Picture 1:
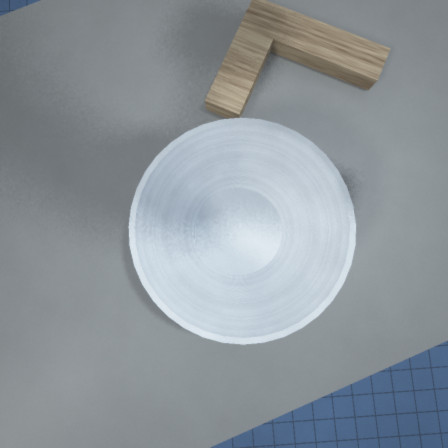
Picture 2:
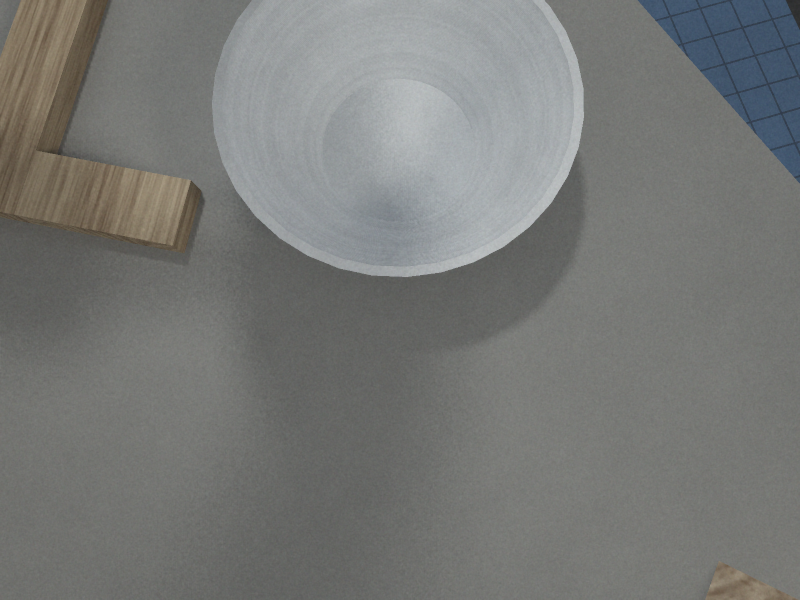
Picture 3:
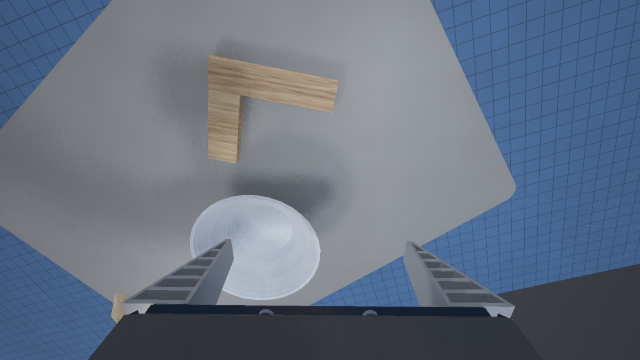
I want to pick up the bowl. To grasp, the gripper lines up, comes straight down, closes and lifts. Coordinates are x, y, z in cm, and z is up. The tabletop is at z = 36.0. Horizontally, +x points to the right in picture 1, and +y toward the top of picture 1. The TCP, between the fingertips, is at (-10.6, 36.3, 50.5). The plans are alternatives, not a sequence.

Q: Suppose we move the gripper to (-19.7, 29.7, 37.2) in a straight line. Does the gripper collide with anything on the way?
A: Yes.

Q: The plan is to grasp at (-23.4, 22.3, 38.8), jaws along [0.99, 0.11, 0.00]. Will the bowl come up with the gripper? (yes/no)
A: no
